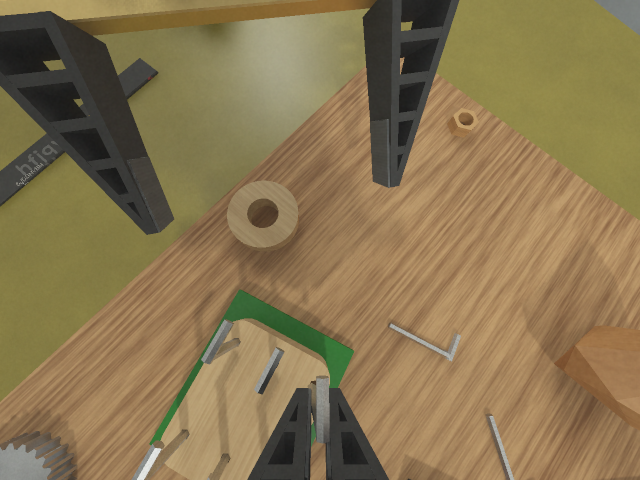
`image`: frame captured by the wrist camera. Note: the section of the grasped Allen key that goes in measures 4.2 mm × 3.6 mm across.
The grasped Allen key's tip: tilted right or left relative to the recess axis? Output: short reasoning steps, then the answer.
Tip at (311, 387)
30 mm back along its center line: (319, 417)
If it were straight, that would be at (312, 419)
The difference has a component of 6.7 px right
At about 3.18 px/mm, that's 6.7 / 3.18 = 2.1 mm
Its rear end leans asin(2.1 / 30) = 4° that way, so its tip points left
Answer: left

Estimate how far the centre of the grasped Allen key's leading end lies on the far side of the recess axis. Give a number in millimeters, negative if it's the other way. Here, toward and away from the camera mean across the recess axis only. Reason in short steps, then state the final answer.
Tip at (311, 387), recess at (313, 385)
Gap along the axis ≈ 16.3 mm
Pushed straight in, it lands at (311, 377)
Its miss has a component of 8.3 px towards the camera
Scale that way ≈ 2.21 px/mm
Offset = 8.3 / 2.21 = 3.8 mm
Answer: -3.8
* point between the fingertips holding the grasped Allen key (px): (318, 406)
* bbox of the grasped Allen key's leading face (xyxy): [307, 382, 315, 392]
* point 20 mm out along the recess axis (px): (314, 400)
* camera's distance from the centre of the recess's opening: 14.1 cm
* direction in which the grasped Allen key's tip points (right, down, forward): [-0.10, 0.23, 0.97]
